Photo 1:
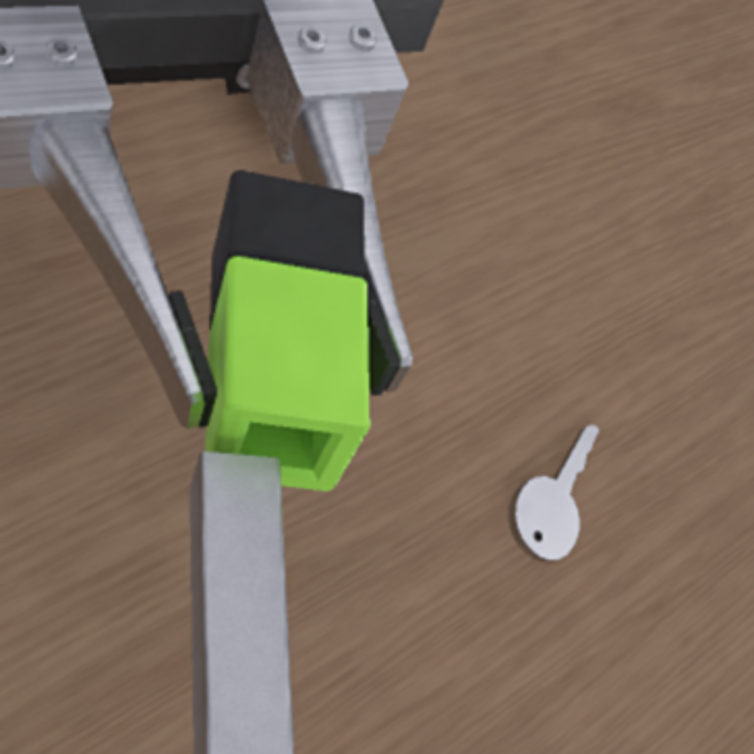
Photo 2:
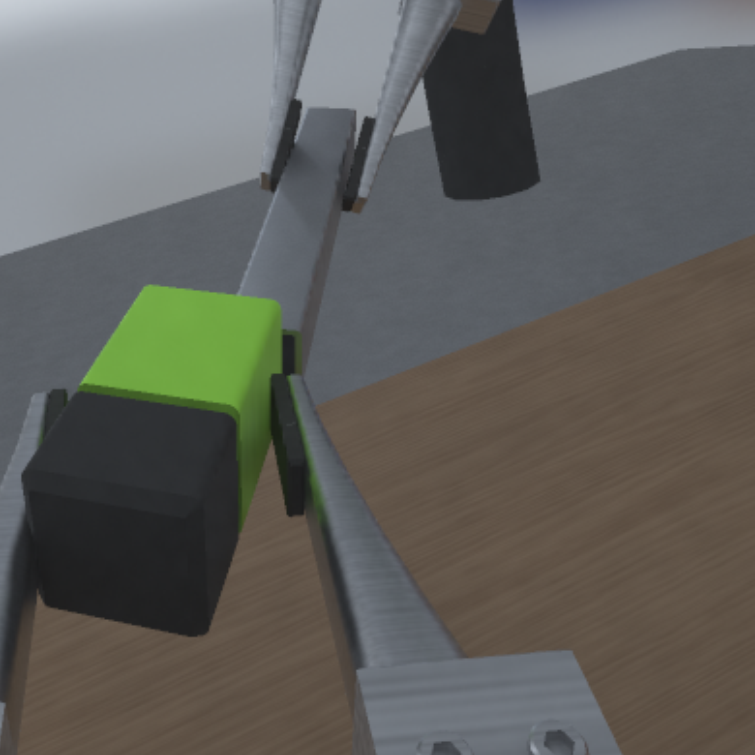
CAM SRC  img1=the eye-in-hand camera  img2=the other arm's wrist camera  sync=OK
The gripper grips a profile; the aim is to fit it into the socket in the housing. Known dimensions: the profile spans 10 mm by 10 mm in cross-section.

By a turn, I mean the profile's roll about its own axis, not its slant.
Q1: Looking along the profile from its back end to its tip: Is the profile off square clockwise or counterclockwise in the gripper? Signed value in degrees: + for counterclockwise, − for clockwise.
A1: -12
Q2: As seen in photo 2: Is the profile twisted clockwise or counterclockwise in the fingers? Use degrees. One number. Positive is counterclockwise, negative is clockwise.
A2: +12
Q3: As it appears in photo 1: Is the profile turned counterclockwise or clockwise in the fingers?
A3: Clockwise
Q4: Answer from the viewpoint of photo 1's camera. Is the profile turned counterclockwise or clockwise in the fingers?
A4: Clockwise
